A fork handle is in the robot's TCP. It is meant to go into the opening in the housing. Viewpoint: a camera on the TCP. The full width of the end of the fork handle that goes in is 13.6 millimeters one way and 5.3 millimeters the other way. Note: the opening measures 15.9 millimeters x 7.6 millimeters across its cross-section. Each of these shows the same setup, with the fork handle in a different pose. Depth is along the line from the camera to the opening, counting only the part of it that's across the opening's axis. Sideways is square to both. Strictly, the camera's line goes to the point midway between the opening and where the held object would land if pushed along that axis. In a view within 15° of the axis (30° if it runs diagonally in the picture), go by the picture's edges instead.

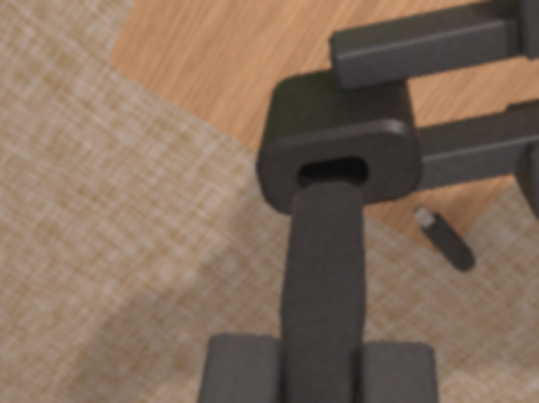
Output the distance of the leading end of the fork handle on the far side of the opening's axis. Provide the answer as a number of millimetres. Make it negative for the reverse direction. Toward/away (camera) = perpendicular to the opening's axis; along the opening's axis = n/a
-3.4

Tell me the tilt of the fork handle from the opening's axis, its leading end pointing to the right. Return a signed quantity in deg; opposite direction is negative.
0
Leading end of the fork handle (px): [328, 189]
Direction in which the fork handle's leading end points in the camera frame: [0.05, -0.51, 0.86]

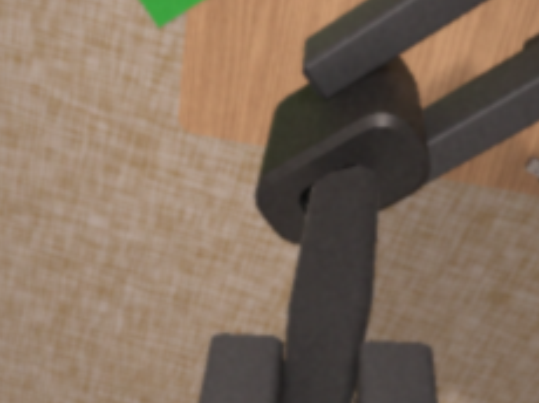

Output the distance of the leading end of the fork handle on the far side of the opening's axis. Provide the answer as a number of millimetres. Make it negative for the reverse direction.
-3.9

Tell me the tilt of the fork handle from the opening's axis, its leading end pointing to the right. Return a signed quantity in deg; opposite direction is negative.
3
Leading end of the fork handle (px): [347, 175]
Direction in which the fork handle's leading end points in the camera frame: [0.11, -0.56, 0.82]

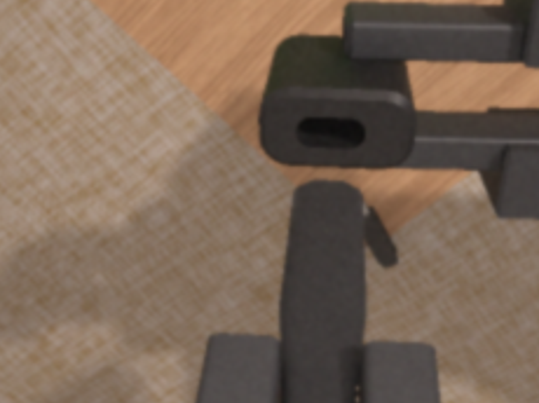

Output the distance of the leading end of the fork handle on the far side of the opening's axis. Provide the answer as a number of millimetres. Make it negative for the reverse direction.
0.0

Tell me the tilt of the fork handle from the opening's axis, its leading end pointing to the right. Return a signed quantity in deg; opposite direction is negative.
0
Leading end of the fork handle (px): [328, 187]
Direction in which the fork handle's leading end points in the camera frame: [0.05, -0.52, 0.85]

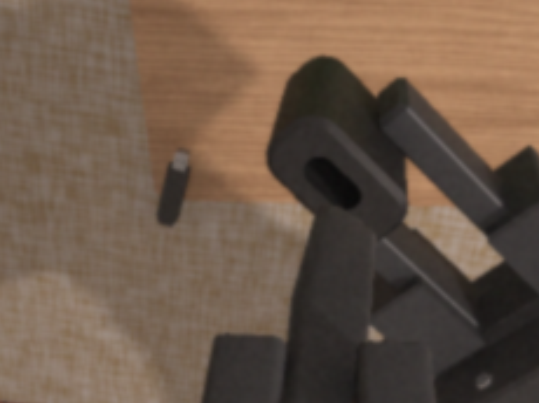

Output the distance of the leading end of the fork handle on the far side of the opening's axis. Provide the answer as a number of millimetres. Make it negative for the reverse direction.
-2.7

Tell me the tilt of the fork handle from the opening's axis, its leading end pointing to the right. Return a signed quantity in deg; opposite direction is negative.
2
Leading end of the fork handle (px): [346, 220]
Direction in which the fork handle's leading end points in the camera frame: [0.12, -0.39, 0.91]

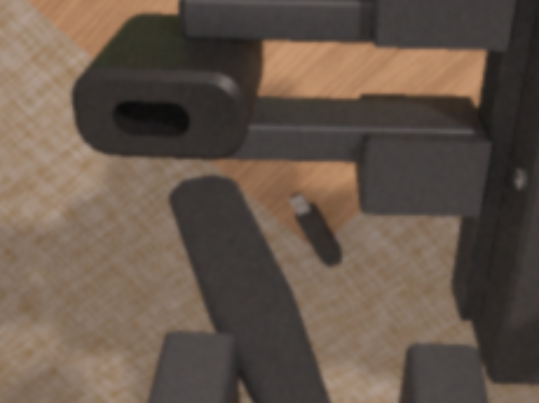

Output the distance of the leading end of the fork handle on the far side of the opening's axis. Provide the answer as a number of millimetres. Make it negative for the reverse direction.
1.8

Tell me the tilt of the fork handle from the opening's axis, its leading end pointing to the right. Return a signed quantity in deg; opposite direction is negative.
-20
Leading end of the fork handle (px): [199, 184]
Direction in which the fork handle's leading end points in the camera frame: [-0.31, -0.52, 0.79]

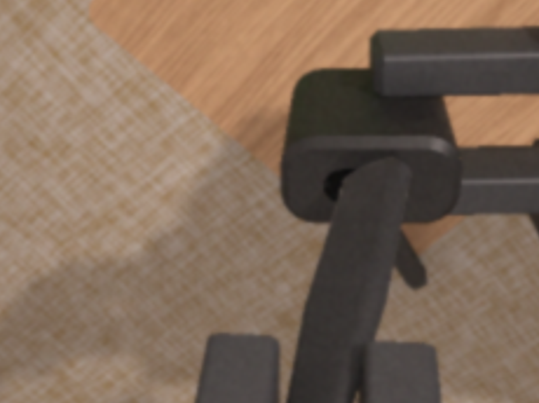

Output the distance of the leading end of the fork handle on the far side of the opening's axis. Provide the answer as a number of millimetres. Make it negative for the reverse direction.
-4.3

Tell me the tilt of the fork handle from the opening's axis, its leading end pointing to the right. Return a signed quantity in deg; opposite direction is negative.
10
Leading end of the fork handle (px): [379, 168]
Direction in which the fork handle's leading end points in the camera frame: [0.21, -0.59, 0.78]

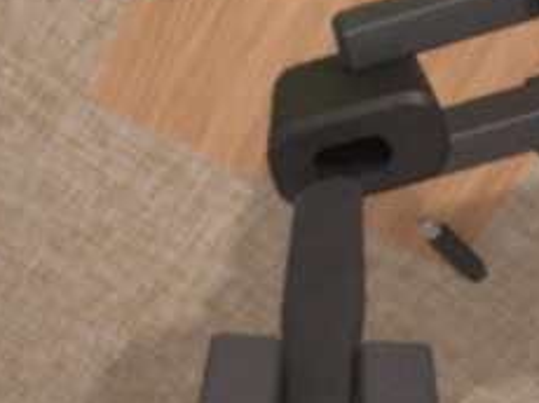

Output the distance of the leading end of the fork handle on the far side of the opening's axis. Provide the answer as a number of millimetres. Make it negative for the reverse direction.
4.9

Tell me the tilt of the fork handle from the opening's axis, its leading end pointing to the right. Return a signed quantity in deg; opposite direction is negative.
3
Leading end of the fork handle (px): [328, 187]
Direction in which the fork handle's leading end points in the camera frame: [0.05, -0.52, 0.85]

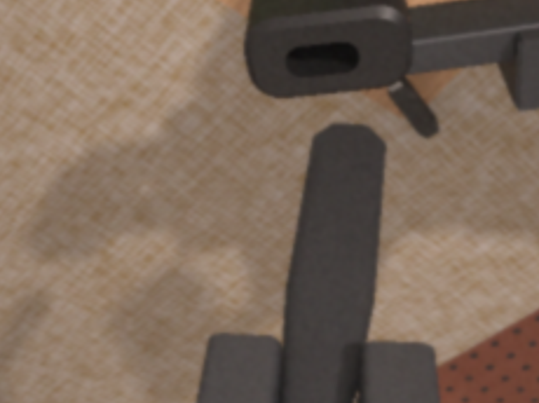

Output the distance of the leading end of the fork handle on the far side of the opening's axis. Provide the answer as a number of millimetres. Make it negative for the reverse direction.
-0.7

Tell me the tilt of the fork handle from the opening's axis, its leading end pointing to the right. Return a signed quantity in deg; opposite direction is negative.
6
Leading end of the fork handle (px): [350, 130]
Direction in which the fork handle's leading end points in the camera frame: [0.12, -0.72, 0.68]
